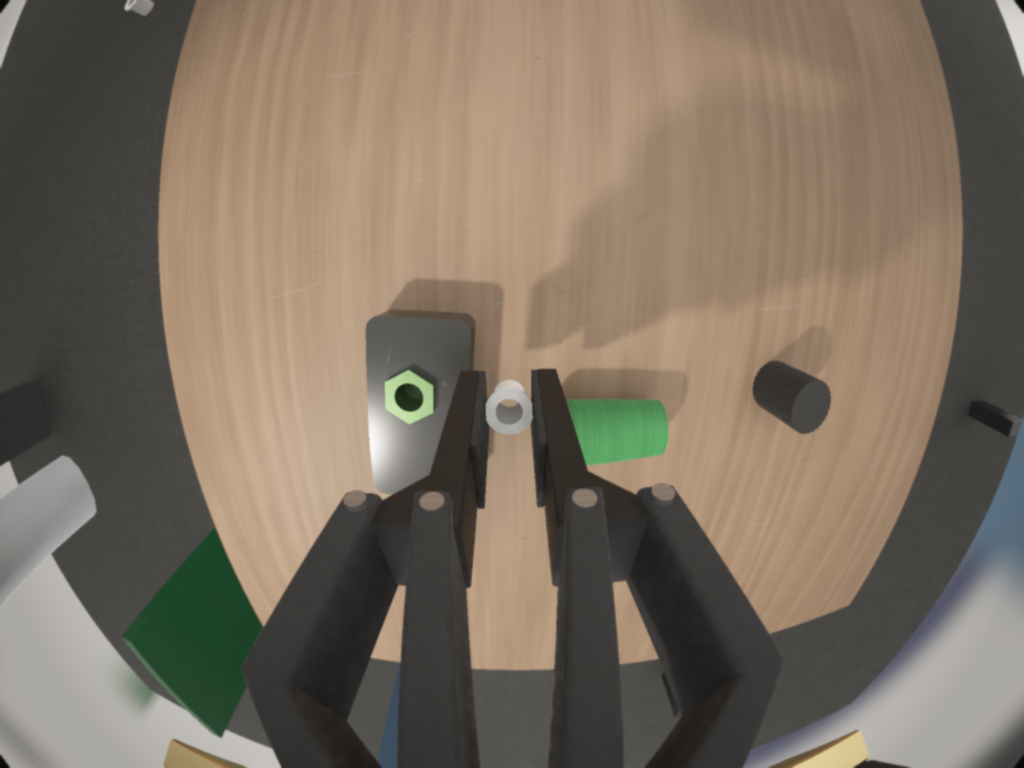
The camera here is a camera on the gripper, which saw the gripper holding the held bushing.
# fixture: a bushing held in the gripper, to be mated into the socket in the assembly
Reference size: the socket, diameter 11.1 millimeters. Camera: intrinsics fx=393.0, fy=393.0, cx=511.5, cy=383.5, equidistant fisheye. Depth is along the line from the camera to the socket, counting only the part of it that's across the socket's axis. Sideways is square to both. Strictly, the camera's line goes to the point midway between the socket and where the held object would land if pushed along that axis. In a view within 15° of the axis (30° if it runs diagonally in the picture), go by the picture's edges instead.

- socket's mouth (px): x=408, y=397
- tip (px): x=509, y=395
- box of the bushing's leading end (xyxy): [493, 379, 525, 410]
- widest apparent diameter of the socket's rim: 31 px
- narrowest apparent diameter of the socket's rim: 28 px
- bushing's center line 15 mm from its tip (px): x=509, y=409
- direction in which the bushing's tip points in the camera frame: [0.00, -0.26, 0.97]
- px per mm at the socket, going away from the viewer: 2.6
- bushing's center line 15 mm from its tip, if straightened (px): x=509, y=411
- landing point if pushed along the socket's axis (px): x=509, y=389
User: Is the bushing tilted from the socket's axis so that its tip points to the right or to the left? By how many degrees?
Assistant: right, 1°
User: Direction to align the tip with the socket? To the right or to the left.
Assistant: left
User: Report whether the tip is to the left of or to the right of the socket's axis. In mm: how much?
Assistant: right, 32.3 mm
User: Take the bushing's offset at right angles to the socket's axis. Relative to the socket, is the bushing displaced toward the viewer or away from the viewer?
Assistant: Toward the viewer
